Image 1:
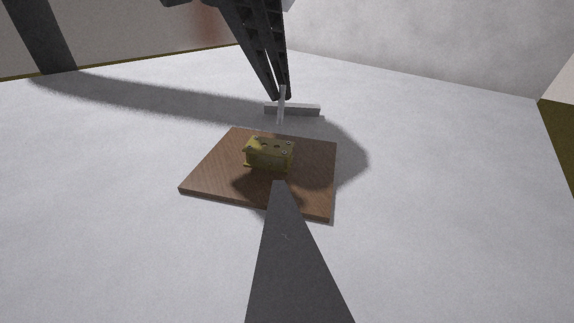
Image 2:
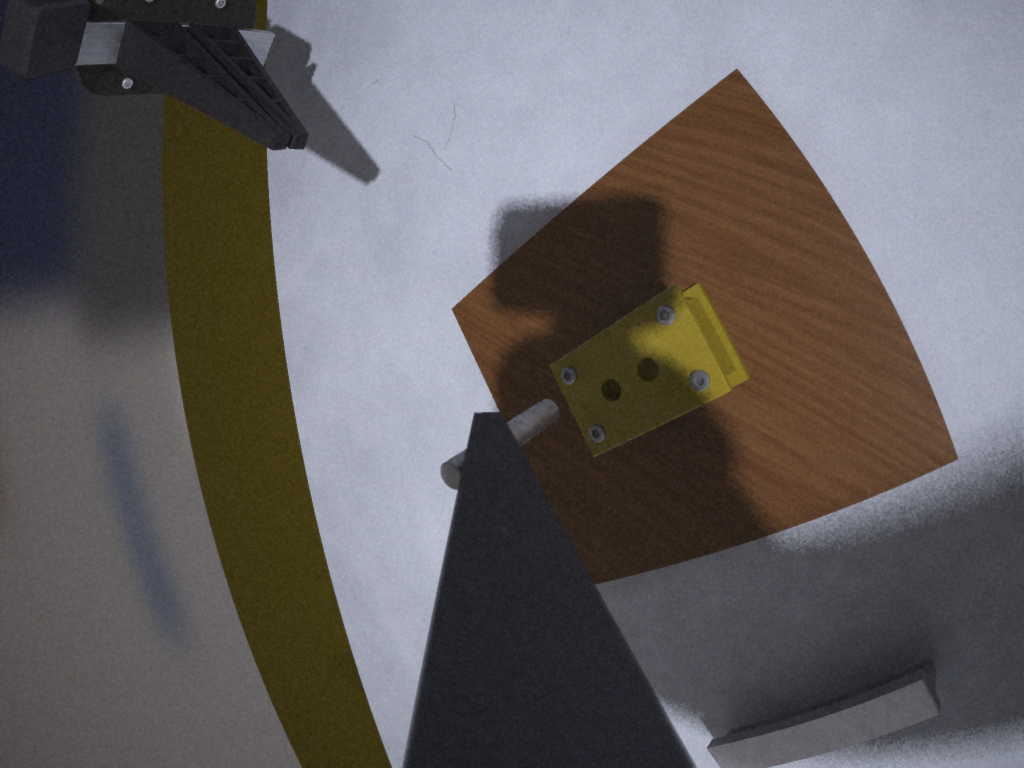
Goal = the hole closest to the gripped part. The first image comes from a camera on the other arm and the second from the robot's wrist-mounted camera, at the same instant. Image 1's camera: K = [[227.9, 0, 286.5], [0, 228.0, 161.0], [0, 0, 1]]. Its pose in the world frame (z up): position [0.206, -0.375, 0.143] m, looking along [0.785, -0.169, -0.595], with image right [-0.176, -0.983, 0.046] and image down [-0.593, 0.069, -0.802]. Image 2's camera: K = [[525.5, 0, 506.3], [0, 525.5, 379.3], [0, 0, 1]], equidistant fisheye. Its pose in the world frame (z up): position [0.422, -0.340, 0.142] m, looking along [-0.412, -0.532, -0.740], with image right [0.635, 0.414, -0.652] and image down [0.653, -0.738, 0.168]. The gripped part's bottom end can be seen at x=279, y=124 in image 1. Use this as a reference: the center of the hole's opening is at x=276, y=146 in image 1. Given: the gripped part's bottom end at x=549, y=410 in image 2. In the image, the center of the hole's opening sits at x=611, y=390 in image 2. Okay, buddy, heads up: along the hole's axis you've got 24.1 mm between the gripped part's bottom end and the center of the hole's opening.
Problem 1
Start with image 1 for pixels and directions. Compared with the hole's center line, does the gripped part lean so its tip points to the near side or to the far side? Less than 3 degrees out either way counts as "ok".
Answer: Near side
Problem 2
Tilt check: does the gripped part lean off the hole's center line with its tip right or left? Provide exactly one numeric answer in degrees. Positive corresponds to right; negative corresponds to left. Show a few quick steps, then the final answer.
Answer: Tip at x=279, y=124
30 mm back along its center line: x=282, y=89
If it were straight, that would be at x=280, y=90
The difference has a component of 2.1 px right
At about 1.23 px/mm, that's 2.1 / 1.23 = 1.7 mm
Its back end leans asin(1.7 / 30) = 3° that way, so its tip points left
Answer: -3
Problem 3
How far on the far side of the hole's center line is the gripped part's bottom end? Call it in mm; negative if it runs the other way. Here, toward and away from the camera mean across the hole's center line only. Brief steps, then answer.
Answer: Image 1: tip at x=279, y=124, hole at x=276, y=146
Image 2: tip at x=549, y=410, hole at x=611, y=390
Let g be the gap along the axis, d the offset away from image 1's camera, and s the offset to the right in image 1
s ≈ 1.9 mm
In image 1 it looks 19.5 mm out along the axis: 0.84 g + 0.54 d = 19.5
In image 2 it looks -0.6 mm across the axis (down is positive): 0.93 d + 0.36 s = -0.6
Solving: g = 24.1 mm, d = -1.4 mm
Answer: -1.4
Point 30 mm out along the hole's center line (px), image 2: x=541, y=416
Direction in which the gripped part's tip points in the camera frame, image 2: [0.59, -0.32, 0.74]
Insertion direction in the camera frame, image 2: [0.65, -0.17, 0.74]
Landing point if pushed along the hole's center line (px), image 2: x=603, y=390
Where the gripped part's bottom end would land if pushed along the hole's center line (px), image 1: x=278, y=147
